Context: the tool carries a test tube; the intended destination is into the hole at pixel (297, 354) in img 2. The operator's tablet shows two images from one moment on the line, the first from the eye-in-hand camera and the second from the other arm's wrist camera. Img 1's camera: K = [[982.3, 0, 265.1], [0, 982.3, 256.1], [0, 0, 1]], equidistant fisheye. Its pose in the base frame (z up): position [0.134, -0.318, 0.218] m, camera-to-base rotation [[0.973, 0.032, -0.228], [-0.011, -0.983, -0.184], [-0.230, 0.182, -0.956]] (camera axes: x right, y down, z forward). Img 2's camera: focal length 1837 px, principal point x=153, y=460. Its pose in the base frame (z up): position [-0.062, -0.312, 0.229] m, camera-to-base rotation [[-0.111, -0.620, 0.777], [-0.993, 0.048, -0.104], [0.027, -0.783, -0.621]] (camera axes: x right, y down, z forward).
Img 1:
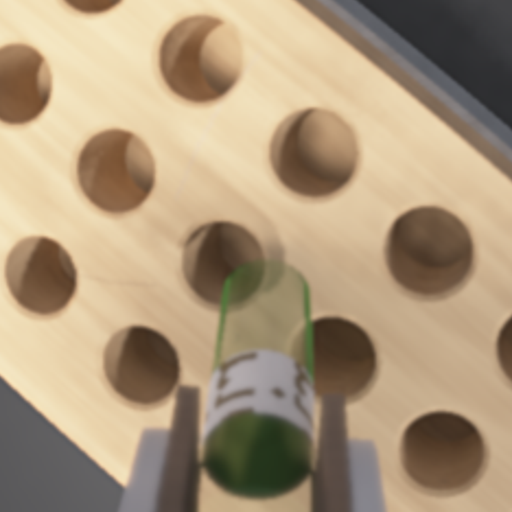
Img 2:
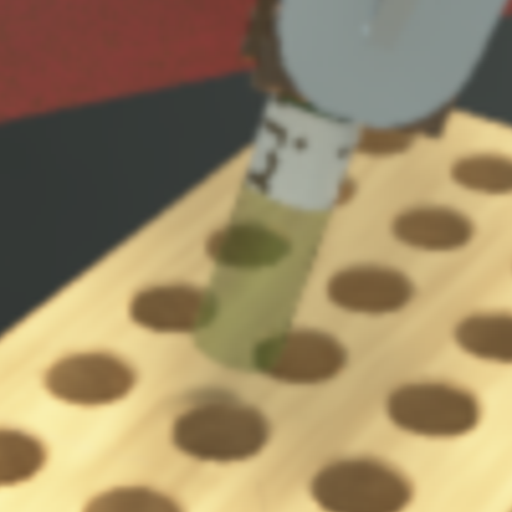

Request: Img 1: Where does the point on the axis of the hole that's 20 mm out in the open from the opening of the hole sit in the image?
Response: x=299, y=414

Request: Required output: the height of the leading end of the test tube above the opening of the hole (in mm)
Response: 5.3

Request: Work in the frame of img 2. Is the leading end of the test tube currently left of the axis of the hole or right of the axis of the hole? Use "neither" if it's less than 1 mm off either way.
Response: Left

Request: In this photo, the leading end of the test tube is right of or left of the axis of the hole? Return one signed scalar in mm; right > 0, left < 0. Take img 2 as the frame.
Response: -7.6

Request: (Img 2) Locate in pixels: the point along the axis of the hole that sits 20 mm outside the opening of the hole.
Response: x=311, y=208

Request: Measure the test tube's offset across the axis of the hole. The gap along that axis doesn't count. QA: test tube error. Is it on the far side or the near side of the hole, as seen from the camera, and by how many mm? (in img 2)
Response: Near side, 8.6 mm

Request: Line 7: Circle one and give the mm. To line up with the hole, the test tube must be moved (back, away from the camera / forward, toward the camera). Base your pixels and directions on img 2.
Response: Back, away from the camera, 8.6 mm

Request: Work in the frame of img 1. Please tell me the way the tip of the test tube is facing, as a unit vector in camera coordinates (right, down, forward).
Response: [0.03, -0.46, 0.89]

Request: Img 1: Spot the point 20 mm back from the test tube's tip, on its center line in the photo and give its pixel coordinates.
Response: x=261, y=393

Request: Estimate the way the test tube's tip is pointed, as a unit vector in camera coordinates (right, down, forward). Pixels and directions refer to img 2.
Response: [-0.29, 0.87, 0.41]

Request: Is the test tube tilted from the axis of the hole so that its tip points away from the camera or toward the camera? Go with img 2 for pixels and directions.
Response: Toward

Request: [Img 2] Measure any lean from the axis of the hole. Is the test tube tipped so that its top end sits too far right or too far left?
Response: right

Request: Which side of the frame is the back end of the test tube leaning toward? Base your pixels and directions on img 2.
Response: Right

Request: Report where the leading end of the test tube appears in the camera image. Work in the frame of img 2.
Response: x=232, y=354

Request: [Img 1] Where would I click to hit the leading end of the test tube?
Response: x=266, y=294

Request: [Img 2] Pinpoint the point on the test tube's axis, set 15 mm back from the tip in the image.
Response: x=274, y=233

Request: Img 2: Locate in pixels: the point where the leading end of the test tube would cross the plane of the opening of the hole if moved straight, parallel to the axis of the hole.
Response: x=230, y=391

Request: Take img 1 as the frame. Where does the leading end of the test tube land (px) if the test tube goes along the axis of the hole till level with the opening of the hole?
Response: x=276, y=284

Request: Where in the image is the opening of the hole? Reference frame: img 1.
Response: x=332, y=360
